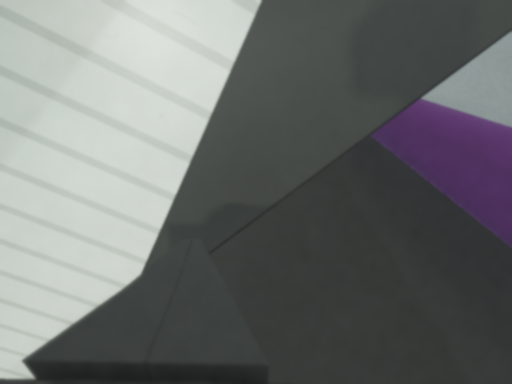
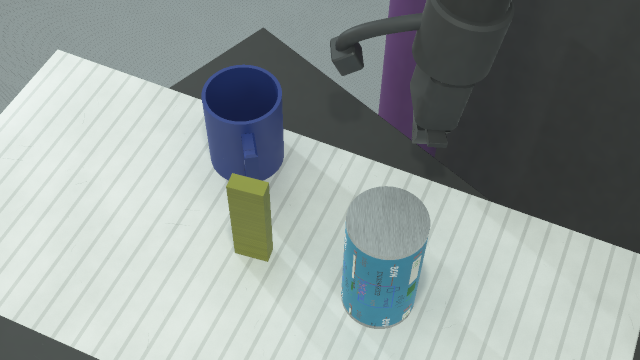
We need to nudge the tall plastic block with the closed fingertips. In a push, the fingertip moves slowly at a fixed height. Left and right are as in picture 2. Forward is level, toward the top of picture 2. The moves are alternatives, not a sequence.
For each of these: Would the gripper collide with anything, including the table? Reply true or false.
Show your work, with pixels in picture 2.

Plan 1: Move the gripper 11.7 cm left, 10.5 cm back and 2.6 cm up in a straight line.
Path of the gripper's tip: [418, 141] to [296, 215]
Height above the table: 3.2 cm to 5.8 cm
Nothing is in the way.
Answer: false

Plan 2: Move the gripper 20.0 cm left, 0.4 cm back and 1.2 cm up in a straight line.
Path of the gripper's tip: [418, 141] to [211, 135]
Height above the table: 3.2 cm to 4.4 cm
After 12.3 cm, a finger hits the mug at [282, 96].
Answer: true

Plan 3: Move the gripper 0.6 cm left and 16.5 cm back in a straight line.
Path of the gripper's tip: [418, 141] to [425, 292]
Height above the table: 3.2 cm to 3.2 cm
After 11.3 cm, the body of the gripper hits the can at [420, 227].
Answer: true

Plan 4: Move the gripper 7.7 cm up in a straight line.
Path of the gripper's tip: [418, 141] to [427, 88]
Height above the table: 3.2 cm to 10.9 cm
Nothing is in the way.
Answer: false

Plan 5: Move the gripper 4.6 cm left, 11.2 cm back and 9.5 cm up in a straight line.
Path of the gripper's tip: [418, 141] to [384, 175]
Height above the table: 3.2 cm to 12.7 cm
Nothing is in the way.
Answer: false
